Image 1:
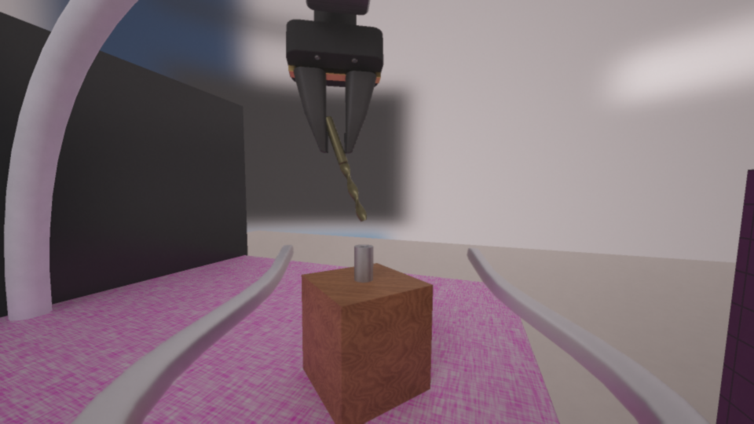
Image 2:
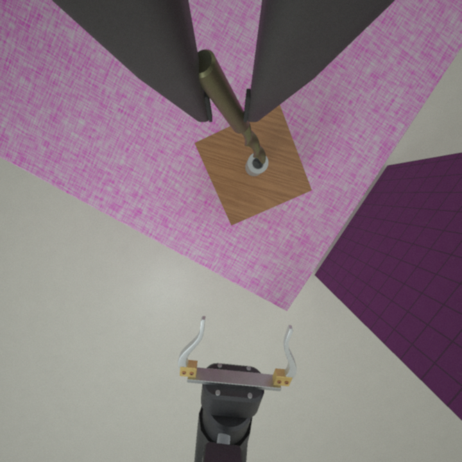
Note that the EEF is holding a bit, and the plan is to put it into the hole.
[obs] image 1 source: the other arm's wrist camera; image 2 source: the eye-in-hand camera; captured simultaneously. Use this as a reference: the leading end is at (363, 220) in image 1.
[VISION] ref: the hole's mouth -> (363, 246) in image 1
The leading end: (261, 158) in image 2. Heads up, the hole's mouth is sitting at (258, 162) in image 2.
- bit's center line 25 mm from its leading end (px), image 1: (355, 196)
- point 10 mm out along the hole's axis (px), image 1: (363, 236)
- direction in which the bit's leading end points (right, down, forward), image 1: [0.34, 0.94, -0.03]
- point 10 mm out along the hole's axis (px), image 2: (259, 161)
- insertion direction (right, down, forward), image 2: [0.00, -0.17, 0.99]
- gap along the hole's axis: 24.9 mm
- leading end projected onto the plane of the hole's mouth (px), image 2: (257, 162)
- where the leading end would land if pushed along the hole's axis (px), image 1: (363, 246)

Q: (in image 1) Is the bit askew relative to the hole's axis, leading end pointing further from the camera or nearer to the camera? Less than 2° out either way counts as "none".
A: nearer

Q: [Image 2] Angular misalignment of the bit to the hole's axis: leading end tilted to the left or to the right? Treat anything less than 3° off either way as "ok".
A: right

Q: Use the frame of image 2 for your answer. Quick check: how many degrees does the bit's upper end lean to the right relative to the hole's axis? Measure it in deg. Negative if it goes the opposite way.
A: -19
